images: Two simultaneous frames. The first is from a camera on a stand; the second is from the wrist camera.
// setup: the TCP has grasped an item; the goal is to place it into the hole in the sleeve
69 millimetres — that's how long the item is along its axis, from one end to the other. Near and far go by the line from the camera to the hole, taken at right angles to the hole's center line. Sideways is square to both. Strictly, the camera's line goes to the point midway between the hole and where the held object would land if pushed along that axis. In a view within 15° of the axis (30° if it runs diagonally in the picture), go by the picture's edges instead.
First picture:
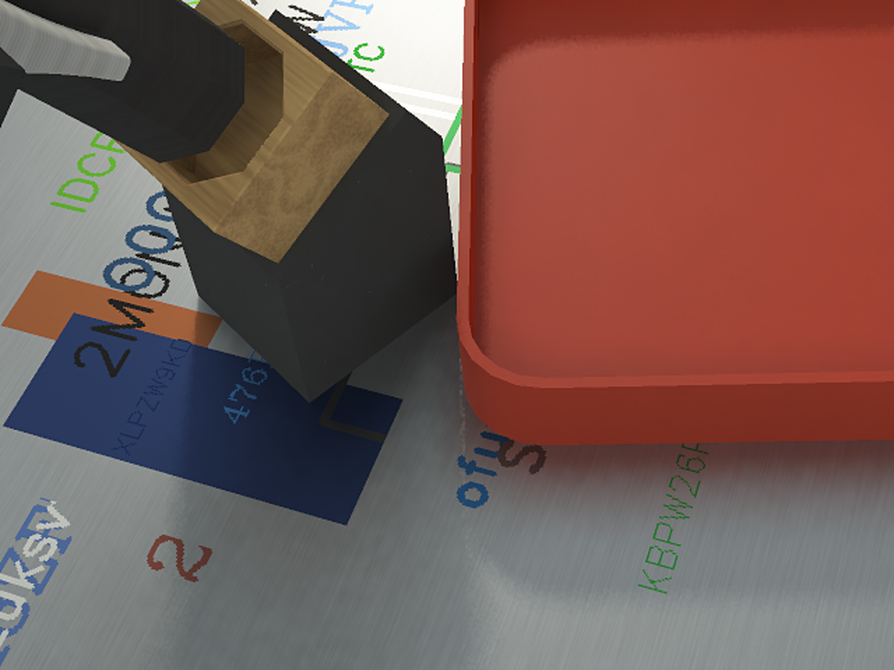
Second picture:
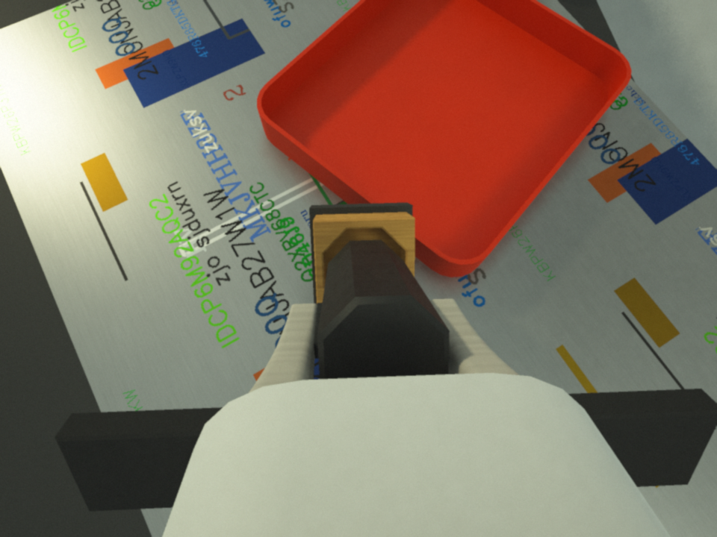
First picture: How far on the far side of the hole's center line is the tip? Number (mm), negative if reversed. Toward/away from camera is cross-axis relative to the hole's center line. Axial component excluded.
+0.1
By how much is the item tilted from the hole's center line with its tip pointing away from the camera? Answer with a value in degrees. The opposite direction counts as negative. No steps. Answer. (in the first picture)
0
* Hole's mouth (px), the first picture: (213, 102)
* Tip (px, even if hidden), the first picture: (188, 93)
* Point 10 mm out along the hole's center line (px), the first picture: (181, 82)
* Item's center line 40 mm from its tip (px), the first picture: (39, 3)
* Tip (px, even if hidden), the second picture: (366, 276)
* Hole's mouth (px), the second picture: (365, 269)
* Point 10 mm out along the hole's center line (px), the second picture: (366, 276)
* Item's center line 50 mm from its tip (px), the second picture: (377, 326)
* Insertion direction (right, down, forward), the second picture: [-0.03, -0.23, 0.97]
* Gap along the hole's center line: 6.7 mm
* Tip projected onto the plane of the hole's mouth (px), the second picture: (365, 272)
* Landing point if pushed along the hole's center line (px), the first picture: (210, 106)
